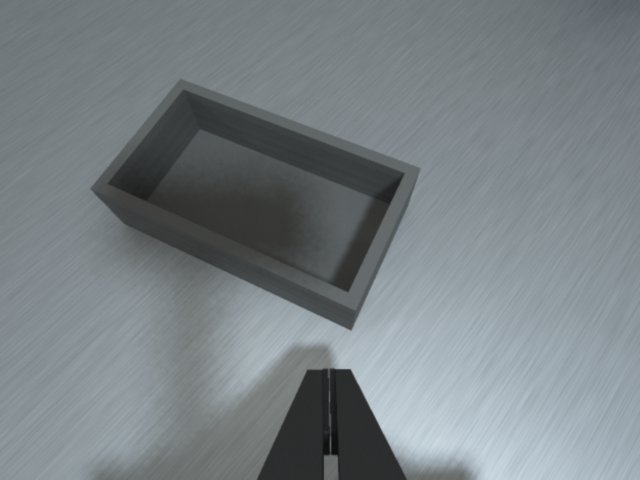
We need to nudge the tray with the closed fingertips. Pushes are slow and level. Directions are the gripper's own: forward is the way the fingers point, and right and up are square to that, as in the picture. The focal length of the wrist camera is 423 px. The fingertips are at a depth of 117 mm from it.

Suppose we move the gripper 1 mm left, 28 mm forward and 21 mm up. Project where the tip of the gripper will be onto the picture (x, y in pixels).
(323, 261)

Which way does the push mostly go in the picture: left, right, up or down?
up

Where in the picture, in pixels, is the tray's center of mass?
(262, 202)

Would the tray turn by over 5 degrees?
Yes

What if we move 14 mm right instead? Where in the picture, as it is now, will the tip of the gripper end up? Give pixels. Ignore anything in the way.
(379, 378)

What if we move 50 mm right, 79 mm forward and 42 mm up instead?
(453, 143)

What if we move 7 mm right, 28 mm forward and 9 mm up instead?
(348, 293)
